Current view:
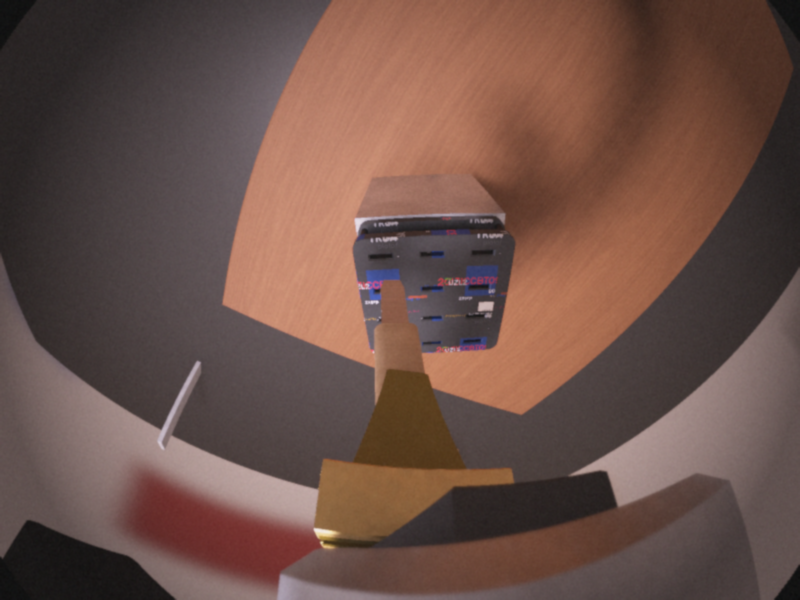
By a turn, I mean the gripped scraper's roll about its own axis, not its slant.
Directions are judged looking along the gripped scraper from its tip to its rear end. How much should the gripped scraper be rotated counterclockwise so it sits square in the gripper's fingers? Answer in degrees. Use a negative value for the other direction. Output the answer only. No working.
9
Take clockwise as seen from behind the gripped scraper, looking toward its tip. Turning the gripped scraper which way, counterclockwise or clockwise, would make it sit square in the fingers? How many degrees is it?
clockwise, 9°
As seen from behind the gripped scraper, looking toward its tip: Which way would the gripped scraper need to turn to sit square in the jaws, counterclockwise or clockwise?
clockwise
